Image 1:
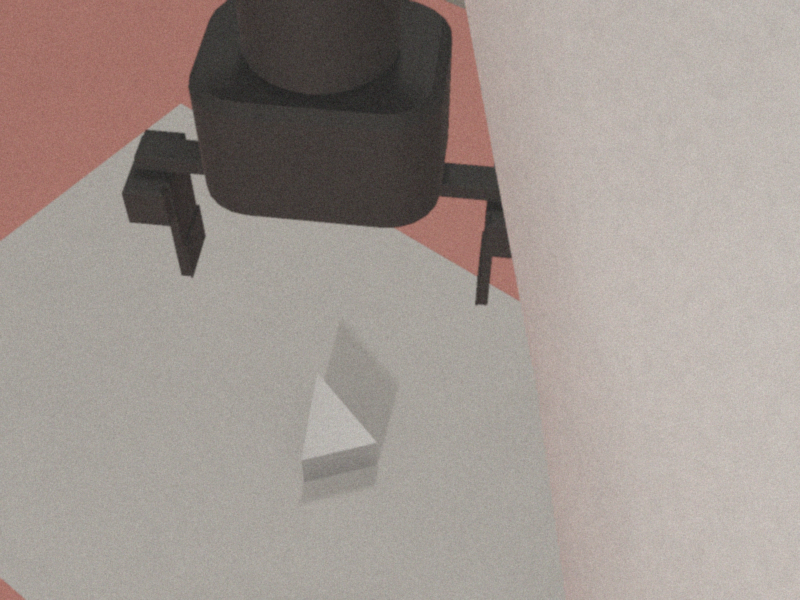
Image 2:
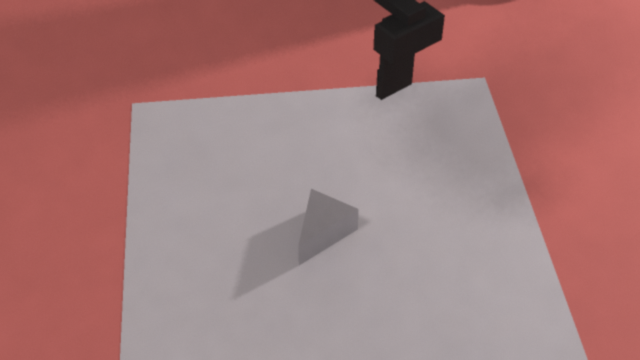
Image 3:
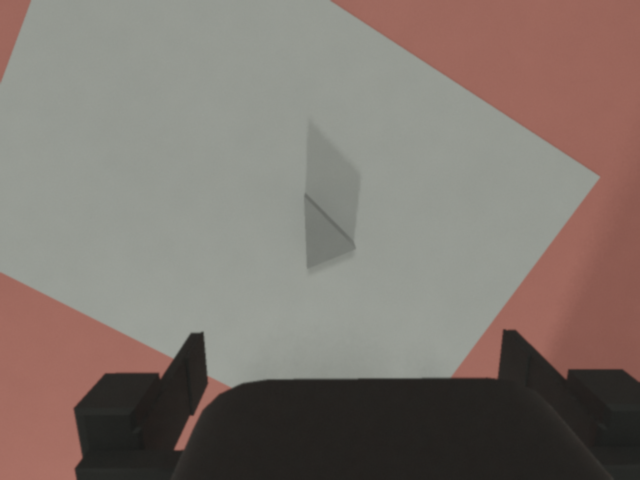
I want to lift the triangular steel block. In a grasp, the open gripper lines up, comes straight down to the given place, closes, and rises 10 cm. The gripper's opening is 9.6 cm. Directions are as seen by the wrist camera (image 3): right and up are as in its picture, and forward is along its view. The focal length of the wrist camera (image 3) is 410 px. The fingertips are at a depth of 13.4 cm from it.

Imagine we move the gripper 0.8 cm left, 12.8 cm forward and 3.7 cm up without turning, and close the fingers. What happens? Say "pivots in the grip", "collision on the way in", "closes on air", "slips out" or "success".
success
